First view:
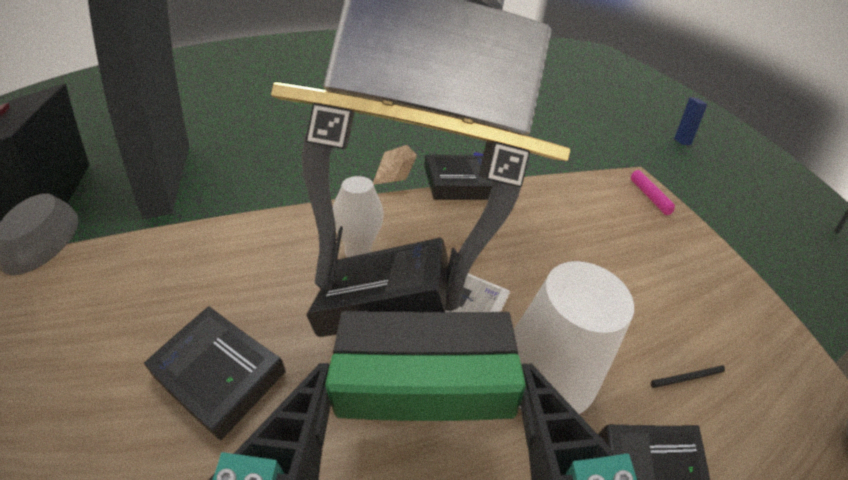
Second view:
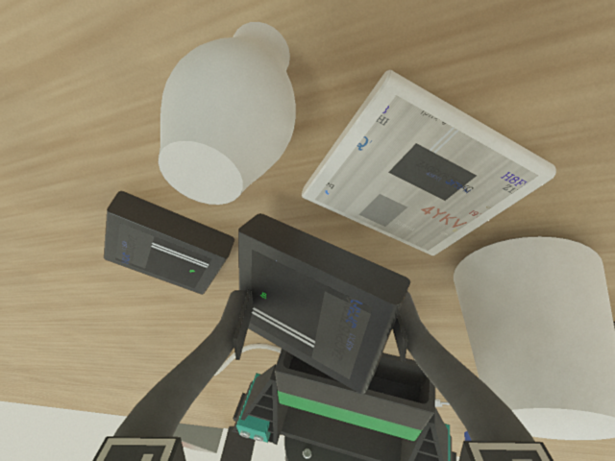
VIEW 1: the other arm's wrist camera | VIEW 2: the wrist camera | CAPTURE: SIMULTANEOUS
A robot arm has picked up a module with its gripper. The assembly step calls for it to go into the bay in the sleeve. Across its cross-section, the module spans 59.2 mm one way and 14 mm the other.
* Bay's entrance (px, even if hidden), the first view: (425, 330)
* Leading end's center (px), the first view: (372, 315)
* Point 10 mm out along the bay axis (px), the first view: (425, 313)
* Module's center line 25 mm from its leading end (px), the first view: (382, 285)
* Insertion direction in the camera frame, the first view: [-0.01, 0.55, -0.84]
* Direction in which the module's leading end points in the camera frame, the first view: [-0.08, 0.41, -0.91]
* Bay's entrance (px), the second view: (355, 367)
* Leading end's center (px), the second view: (304, 344)
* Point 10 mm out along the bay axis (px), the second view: (357, 356)
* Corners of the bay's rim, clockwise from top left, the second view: (291, 335), (430, 369), (428, 405), (281, 366)
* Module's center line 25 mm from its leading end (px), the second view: (311, 304)
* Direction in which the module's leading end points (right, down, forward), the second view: [-0.11, 0.78, 0.61]
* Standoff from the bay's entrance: 0.0086 m
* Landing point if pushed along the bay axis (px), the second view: (305, 354)
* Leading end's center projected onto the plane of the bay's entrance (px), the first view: (370, 330)
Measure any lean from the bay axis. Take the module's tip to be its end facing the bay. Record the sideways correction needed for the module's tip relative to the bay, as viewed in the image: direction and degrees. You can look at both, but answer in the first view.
Right, 5°
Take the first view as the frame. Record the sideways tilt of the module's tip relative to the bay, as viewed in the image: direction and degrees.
Left, 5°
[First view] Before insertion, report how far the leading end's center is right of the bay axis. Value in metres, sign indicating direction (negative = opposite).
-0.0219
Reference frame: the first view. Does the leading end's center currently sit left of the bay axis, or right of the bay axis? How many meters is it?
0.0219 m left
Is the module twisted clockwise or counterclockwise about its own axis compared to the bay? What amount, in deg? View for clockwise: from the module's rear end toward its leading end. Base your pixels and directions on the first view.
15 deg clockwise
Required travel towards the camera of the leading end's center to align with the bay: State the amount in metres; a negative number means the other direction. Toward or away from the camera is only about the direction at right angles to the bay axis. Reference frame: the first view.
0.0026
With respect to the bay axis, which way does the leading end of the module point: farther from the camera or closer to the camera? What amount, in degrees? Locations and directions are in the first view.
8 deg closer
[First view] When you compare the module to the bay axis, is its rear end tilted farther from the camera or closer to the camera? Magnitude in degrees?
8 deg farther
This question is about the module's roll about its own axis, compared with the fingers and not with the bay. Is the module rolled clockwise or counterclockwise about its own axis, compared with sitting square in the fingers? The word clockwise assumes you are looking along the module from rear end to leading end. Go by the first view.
Clockwise
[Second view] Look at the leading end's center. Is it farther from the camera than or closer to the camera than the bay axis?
Farther
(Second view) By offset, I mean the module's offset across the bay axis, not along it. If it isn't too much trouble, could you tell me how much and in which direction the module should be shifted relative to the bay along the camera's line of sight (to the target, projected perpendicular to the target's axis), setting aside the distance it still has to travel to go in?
3.1 mm toward the camera
